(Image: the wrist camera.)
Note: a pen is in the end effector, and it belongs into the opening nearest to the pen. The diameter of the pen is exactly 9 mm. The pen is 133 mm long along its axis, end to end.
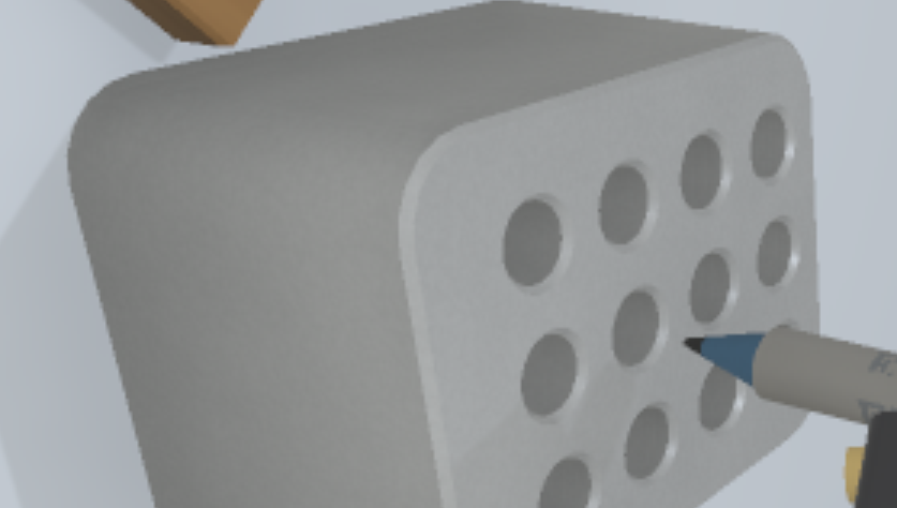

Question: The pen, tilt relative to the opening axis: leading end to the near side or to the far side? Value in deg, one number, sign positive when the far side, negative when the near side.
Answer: 0

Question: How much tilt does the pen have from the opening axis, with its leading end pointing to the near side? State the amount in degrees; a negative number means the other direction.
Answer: 0

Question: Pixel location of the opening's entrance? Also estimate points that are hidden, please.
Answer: (641, 329)

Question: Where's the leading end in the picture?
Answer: (685, 342)

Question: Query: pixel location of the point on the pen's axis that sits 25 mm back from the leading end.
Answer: (867, 385)

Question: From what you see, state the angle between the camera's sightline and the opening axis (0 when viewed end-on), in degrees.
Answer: 55 degrees

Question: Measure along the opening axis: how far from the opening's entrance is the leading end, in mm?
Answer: 6.8 mm

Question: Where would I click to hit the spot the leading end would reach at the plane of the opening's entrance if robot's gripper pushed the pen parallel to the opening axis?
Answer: (638, 332)

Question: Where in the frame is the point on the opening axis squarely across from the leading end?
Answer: (689, 339)

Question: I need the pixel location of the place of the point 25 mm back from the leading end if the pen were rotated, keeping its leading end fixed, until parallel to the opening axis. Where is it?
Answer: (869, 379)
